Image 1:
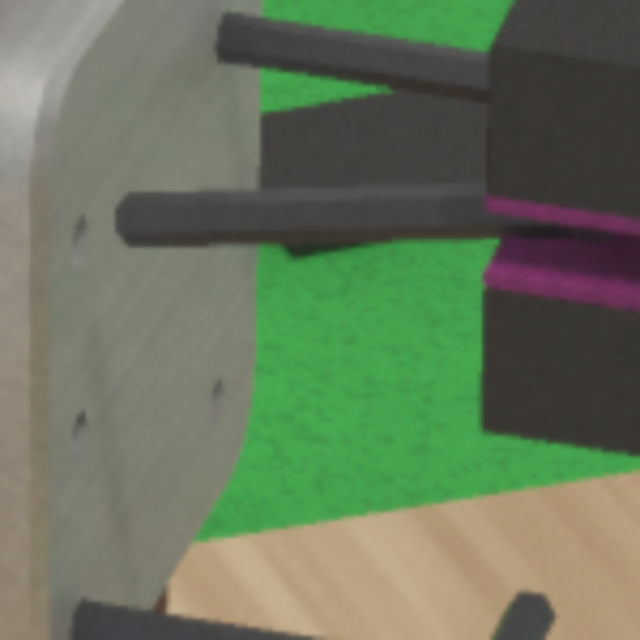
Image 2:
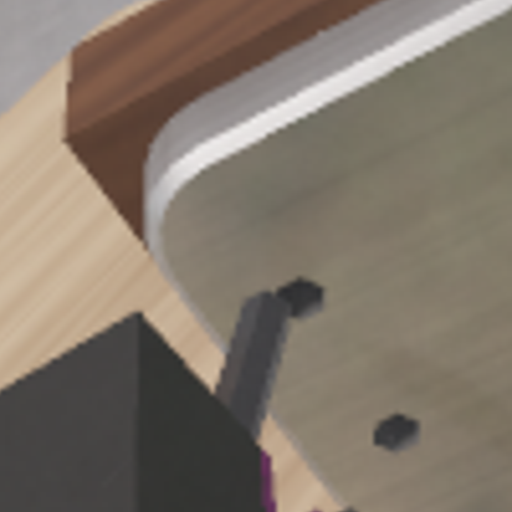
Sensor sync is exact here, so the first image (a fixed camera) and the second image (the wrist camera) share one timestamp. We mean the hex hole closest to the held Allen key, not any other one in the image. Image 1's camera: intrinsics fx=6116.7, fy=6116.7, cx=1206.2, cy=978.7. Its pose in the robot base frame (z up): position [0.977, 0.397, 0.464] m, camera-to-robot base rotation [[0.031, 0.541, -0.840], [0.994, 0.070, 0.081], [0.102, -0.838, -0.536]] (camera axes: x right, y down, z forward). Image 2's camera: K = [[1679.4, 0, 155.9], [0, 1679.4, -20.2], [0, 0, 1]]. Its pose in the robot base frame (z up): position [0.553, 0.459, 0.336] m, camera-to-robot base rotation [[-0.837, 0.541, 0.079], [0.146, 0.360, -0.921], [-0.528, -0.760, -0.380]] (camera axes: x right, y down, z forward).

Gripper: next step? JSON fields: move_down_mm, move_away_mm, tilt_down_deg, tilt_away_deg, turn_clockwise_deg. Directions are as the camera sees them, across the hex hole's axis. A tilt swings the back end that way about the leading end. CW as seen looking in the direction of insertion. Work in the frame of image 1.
{"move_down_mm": 2.0, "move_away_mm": 2.8, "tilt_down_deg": 9, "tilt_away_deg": 12, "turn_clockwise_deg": 4}
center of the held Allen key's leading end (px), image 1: (125, 220)
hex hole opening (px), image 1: (79, 241)
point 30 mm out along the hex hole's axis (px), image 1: (478, 304)
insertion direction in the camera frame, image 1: [-0.99, -0.16, 0.06]
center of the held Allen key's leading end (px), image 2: (267, 311)
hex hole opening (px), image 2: (301, 299)
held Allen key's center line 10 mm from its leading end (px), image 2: (247, 379)
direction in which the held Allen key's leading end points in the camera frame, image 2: [0.21, -0.30, 0.93]
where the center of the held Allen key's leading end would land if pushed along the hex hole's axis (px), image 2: (264, 280)
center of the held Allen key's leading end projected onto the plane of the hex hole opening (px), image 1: (73, 212)
